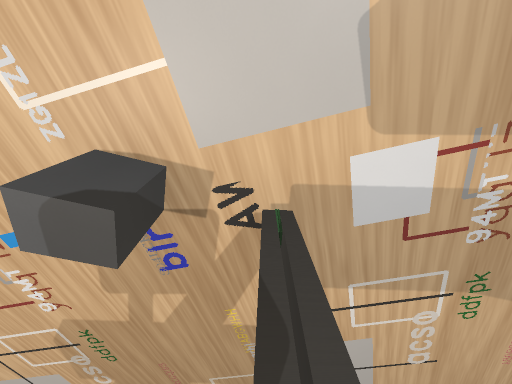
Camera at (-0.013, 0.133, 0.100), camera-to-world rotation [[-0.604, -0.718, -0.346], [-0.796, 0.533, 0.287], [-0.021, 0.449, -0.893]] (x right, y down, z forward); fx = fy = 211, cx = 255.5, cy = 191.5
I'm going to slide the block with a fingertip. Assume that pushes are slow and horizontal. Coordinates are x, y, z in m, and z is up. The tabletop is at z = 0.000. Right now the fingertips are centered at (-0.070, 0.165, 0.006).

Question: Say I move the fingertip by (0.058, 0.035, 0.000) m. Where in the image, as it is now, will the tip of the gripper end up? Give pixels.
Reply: (149, 176)

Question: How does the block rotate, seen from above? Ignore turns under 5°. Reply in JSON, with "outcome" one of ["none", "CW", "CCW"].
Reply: {"outcome": "CCW"}

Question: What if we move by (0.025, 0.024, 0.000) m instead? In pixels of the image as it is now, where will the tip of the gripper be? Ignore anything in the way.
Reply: (211, 212)

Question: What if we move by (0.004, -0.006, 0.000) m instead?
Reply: (280, 210)

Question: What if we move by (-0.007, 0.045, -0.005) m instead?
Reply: (222, 259)

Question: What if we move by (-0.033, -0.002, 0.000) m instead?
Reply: (311, 257)
